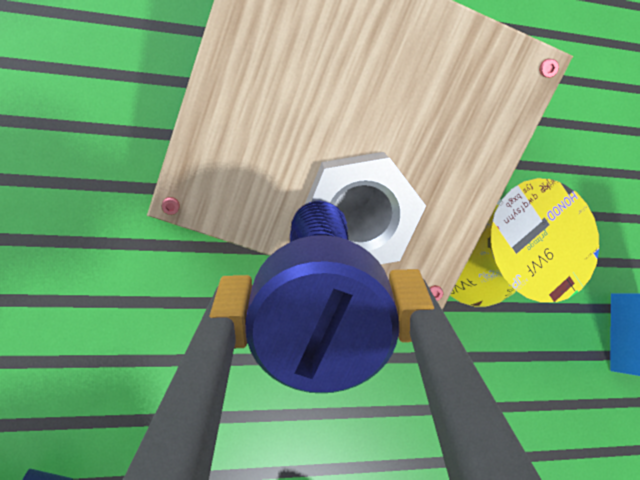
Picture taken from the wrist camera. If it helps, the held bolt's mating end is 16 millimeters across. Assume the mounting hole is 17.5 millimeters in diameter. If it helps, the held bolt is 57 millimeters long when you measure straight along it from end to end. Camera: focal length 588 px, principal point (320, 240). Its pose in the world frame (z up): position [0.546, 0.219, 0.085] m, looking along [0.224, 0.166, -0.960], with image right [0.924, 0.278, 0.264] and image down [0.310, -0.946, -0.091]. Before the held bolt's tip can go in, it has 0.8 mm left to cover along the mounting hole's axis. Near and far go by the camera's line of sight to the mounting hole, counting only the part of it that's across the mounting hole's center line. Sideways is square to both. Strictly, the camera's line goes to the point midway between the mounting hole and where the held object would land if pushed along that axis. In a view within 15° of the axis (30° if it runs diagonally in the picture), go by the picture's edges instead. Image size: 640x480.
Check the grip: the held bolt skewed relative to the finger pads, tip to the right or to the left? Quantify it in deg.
0°
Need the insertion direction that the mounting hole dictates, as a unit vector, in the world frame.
[0.00, 0.47, -0.88]
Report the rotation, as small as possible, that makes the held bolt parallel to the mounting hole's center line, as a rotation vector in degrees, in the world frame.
[-4, 3, 2]
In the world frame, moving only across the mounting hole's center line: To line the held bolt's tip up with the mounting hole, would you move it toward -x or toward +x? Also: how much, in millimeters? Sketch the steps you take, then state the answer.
Move to the right ≈ 12.8 mm, along [0.73, 0.60, 0.32]
Move away from the viewer ≈ 2.8 mm, along [0.68, -0.65, -0.35]
x: 12.8 × 0.73 + 2.8 × 0.68 = 11.2 mm
So: 11.2 mm +x
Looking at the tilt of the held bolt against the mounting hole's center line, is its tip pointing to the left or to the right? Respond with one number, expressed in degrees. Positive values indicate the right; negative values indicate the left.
+5
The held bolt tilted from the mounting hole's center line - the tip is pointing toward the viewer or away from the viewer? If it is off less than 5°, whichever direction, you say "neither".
neither
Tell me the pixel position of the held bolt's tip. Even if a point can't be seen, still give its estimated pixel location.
(318, 225)
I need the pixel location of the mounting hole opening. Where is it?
(363, 216)
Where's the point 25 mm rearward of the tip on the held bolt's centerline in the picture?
(320, 264)
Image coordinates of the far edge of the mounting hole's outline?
(373, 242)
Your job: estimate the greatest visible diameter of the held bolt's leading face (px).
51
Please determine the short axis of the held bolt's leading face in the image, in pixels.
47
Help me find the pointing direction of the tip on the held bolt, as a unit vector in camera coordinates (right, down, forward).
[-0.02, -0.40, 0.92]
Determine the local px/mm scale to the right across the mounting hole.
3.5
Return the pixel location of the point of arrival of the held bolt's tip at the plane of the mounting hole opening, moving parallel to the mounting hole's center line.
(318, 224)
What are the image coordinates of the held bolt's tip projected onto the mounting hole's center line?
(364, 217)
